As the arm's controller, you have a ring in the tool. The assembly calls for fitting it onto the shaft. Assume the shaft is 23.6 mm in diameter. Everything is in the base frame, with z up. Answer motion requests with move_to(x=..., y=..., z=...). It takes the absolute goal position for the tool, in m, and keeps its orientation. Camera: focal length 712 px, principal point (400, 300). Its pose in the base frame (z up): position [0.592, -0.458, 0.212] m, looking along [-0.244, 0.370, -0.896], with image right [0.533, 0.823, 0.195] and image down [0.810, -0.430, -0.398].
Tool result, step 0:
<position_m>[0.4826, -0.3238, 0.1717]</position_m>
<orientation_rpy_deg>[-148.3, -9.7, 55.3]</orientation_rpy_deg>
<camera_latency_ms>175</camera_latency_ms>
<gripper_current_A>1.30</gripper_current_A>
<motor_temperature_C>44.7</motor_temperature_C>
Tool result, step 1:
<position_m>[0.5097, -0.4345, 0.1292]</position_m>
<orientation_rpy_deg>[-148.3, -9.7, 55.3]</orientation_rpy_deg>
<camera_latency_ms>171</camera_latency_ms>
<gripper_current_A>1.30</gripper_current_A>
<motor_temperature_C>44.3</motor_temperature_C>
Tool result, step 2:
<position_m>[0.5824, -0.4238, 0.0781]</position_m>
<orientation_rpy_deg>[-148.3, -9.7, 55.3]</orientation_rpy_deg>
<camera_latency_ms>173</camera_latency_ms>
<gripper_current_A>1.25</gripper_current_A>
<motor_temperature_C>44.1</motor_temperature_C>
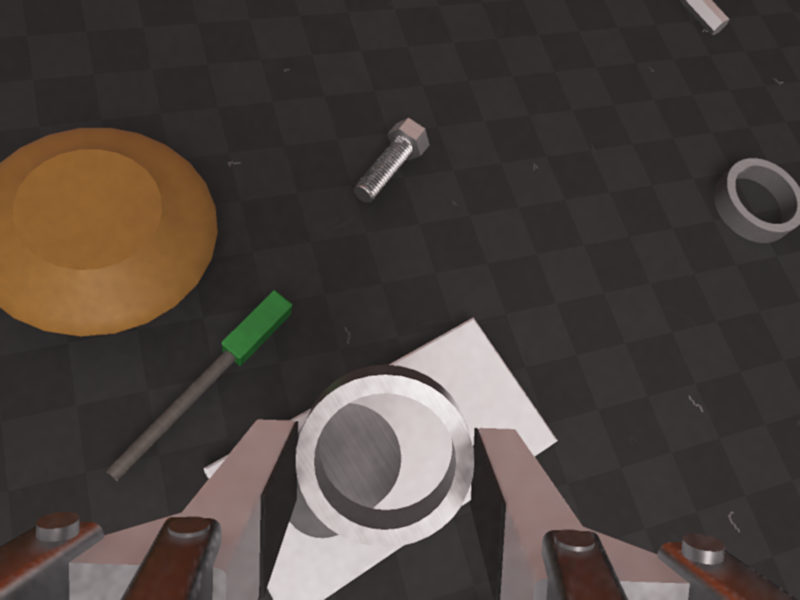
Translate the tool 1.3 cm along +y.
move_to(x=0.5824, y=-0.4108, z=0.0781)
